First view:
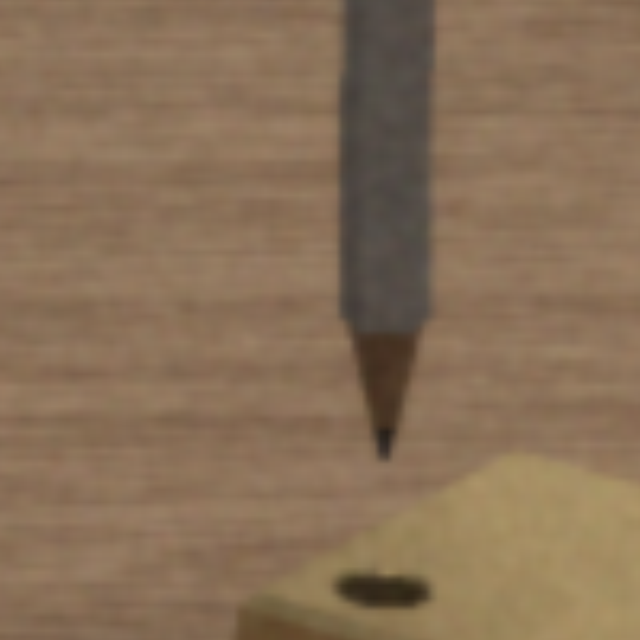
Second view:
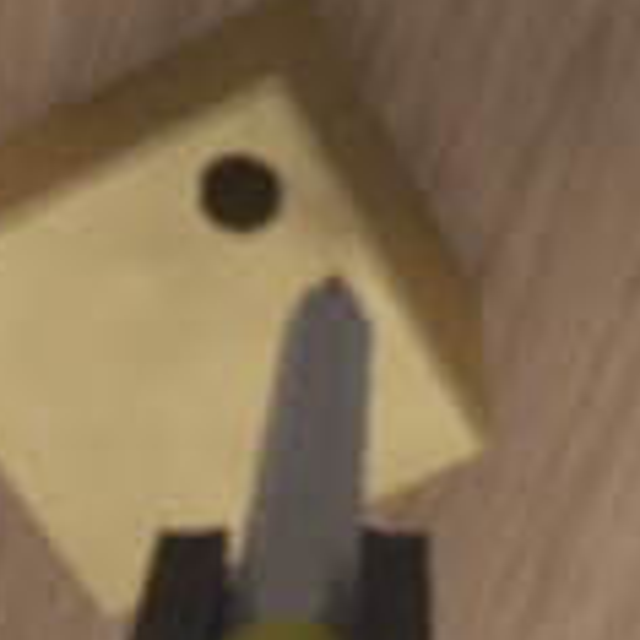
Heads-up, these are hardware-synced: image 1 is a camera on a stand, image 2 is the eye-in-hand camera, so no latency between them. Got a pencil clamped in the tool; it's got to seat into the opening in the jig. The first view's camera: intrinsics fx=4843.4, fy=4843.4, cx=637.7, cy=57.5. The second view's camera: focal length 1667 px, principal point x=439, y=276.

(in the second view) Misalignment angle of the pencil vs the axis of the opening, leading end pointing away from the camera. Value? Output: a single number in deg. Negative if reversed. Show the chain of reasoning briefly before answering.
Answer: If it were straight, the pencil would be seen about 24° from end-on
It's seen about 19° from end-on
Its tail end leans 24 - 19 = 5° nearer to the camera, so its leading end points further from the camera
=> 5
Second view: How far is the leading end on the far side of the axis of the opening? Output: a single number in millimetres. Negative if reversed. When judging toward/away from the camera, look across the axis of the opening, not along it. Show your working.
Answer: The second view: leading end at x=335, y=274, opening at x=240, y=195
The first view: leading end at x=384, y=459, opening at x=383, y=588
Let g be the gap along the axis, d the offset away from the second view's camera, and s the offset to the right in the second view
s ≈ 14.1 mm
In the second view it looks 6.6 mm out along the axis: 0.37 g + 0.93 d - 0.08 s = 6.6
In the first view it looks 15.1 mm out along the axis: 0.92 g + 0.14 d + 0.36 s = 15.1
Solving: g = 10.3 mm, d = 4.2 mm
=> 4.2
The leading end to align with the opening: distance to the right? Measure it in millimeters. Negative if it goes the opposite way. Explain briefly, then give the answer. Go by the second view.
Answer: Leading end at x=335, y=274, opening at x=240, y=195
Gap along the axis ≈ 10.3 mm
Pushed straight in, it lands at x=339, y=244
Its miss has a component of 106.0 px to the right
Scale that way ≈ 7.51 px/mm
Offset = 106.0 / 7.51 = 14.1 mm
=> -14.1
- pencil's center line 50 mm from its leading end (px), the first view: x=387, y=58
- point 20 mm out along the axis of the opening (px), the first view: x=395, y=427
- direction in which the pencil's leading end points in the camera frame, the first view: [-0.02, 0.95, 0.31]
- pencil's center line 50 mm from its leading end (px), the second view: x=315, y=437
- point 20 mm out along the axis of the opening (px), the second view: x=224, y=253
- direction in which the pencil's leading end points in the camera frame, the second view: [-0.02, -0.33, 0.94]
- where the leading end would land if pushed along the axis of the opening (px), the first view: x=378, y=540
